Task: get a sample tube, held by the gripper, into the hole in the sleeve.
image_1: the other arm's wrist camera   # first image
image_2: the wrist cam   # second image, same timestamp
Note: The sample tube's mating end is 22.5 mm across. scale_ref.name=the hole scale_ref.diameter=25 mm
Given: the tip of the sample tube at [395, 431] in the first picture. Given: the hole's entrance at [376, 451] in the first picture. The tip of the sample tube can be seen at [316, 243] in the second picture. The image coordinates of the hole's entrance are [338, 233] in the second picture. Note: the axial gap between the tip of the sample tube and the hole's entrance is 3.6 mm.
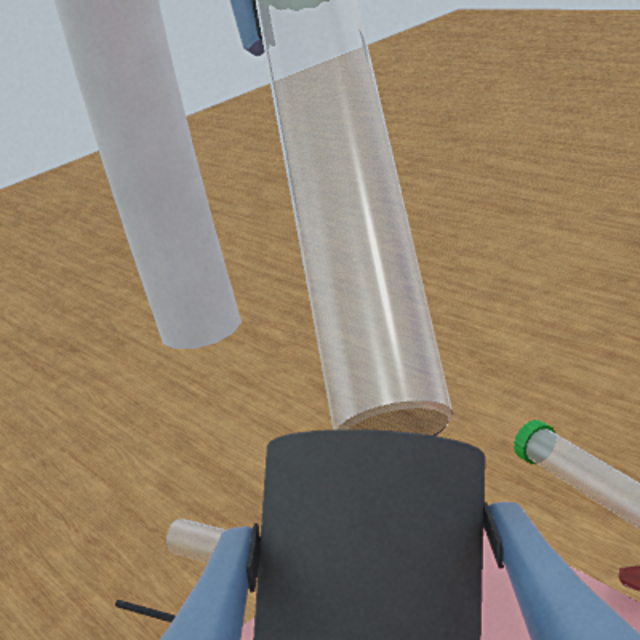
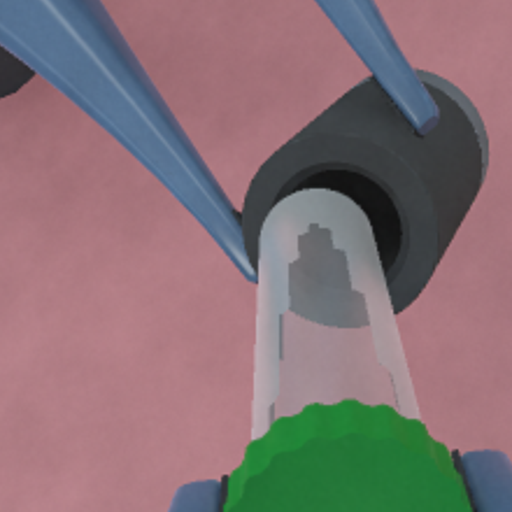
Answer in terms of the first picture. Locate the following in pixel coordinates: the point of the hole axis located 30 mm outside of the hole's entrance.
[383, 298]

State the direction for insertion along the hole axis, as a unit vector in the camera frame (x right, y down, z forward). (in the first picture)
[-0.05, 0.98, -0.20]

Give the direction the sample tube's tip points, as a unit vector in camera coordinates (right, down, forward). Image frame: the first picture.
[0.18, 0.92, -0.36]

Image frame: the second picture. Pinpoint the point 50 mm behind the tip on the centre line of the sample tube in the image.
[325, 324]

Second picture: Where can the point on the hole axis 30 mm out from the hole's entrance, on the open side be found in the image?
[298, 281]

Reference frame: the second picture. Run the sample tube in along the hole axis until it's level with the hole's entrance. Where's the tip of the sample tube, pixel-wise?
[321, 237]

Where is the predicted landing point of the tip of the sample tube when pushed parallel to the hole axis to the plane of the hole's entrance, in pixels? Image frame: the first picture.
[394, 450]

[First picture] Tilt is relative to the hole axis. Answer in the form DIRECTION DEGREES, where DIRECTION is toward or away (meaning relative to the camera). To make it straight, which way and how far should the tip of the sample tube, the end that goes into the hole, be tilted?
away 10

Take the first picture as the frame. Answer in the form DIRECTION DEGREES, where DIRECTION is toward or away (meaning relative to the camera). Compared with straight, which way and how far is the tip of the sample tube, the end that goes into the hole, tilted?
toward 10

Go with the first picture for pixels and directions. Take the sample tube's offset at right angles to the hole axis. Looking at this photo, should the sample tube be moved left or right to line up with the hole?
It should be moved left.

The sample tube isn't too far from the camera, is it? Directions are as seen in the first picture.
No, it isn't.

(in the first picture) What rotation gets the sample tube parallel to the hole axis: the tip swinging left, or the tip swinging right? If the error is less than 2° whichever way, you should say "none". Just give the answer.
Left

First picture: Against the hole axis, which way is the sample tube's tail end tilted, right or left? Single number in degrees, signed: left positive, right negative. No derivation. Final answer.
13

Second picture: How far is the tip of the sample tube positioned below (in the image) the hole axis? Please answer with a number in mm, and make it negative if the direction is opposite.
1.2

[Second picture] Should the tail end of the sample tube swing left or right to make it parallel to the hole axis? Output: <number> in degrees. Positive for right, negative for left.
-16

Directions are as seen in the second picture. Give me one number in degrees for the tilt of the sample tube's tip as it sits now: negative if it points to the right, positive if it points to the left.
+16°
